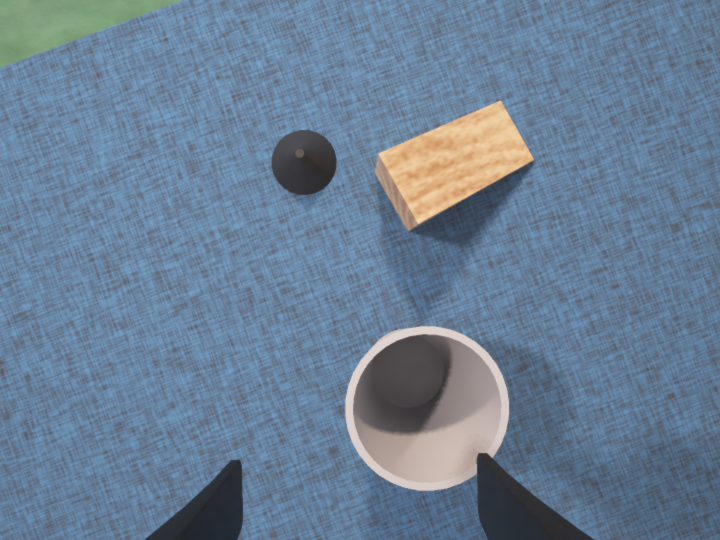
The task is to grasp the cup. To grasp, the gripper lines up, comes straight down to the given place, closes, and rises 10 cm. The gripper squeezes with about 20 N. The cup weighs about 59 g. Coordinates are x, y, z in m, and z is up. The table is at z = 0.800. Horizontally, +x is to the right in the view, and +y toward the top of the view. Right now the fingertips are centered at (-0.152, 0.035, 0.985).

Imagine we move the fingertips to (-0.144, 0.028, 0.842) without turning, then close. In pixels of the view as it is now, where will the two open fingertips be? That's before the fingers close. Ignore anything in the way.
(317, 386) and (426, 383)

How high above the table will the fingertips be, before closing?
0.042 m

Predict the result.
It's held firmly, and lifts cleanly.
